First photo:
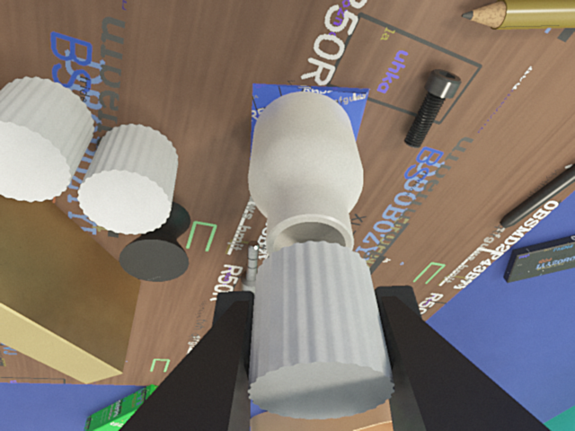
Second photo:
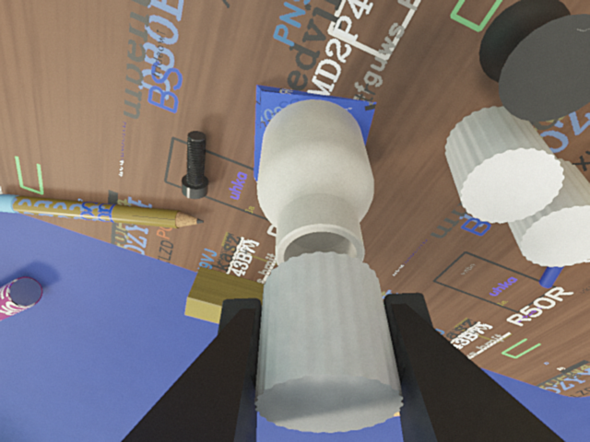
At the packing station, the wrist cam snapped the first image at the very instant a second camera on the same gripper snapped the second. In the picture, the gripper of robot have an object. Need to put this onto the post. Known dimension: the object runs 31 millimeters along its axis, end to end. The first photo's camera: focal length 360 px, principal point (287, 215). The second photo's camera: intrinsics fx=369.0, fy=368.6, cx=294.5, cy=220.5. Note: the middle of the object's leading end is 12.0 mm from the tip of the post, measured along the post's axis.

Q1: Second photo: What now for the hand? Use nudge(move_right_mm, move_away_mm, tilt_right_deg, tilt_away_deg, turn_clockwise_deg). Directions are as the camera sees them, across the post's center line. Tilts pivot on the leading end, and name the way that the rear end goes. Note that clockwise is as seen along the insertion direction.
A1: nudge(0.3, 0.0, 0, 0, 0)
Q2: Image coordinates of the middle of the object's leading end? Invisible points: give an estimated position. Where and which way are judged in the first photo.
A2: (312, 279)
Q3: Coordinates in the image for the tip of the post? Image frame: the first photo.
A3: (309, 247)
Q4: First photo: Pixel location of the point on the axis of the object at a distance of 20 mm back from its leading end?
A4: (317, 347)
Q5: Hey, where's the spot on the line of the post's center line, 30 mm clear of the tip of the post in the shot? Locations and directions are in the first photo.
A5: (315, 339)
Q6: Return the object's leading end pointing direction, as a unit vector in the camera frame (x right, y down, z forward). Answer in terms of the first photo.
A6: [-0.01, -0.68, 0.73]
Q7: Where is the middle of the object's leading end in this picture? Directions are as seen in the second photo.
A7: (321, 290)
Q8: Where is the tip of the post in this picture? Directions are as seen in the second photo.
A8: (319, 257)
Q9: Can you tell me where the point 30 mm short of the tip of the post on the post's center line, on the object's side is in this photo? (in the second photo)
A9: (326, 351)
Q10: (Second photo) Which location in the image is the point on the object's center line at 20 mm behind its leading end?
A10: (325, 359)
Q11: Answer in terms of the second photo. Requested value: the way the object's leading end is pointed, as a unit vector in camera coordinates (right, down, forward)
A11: [0.00, -0.68, 0.74]
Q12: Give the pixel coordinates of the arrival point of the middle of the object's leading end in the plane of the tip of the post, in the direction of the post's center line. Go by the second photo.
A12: (319, 257)
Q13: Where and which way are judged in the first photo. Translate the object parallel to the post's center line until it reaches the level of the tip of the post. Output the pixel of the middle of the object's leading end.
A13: (310, 247)
